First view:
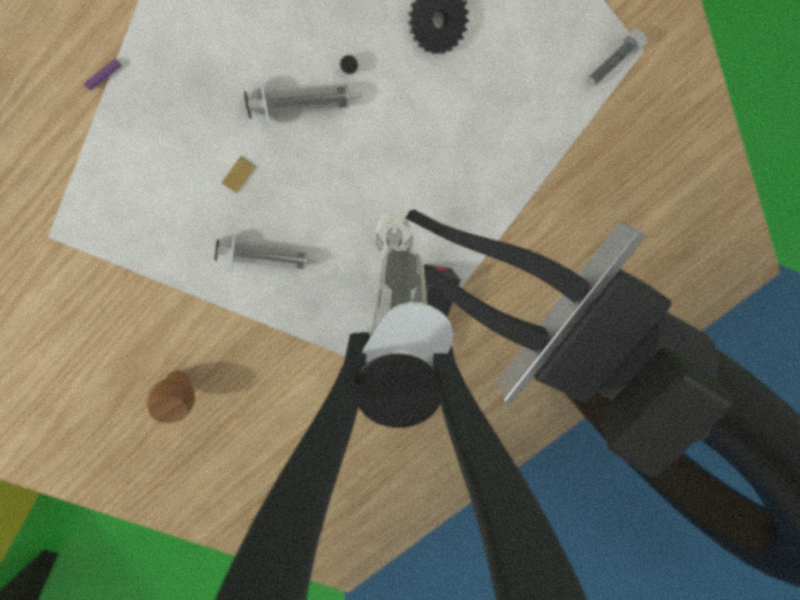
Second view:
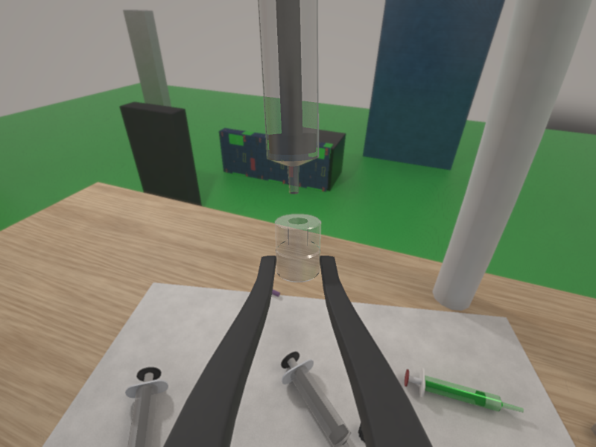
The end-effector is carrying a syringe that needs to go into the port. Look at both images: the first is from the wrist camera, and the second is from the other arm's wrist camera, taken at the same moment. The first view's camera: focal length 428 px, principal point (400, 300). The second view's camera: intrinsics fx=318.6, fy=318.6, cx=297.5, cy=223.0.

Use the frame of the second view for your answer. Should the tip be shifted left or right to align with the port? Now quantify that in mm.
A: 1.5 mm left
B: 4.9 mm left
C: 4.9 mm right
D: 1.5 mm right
D
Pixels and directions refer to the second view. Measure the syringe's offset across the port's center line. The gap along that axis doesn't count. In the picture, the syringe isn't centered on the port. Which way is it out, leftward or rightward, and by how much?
Leftward, 1.5 mm
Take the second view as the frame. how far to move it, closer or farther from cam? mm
farther, 5.2 mm
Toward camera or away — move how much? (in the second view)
5.2 mm away from the camera.
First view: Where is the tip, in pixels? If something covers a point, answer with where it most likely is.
(402, 256)
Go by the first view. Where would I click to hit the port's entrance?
(394, 241)
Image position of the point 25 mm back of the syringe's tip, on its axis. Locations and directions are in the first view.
(401, 277)
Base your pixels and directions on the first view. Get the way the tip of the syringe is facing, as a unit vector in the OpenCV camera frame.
[0.02, -0.44, 0.90]
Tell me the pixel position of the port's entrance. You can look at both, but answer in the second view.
(298, 220)
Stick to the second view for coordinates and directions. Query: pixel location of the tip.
(294, 193)
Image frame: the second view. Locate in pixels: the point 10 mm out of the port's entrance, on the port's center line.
(298, 197)
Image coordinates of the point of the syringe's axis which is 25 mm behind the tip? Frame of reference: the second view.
(291, 124)
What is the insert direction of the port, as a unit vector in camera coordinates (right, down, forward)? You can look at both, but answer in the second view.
[0.00, 0.94, 0.34]
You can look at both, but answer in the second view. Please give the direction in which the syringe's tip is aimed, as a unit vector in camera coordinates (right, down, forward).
[0.03, 0.94, 0.34]
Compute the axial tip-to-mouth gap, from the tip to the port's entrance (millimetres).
13.1
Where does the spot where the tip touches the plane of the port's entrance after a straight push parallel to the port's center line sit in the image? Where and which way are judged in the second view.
(294, 225)
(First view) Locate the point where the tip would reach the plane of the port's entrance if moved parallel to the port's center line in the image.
(402, 248)
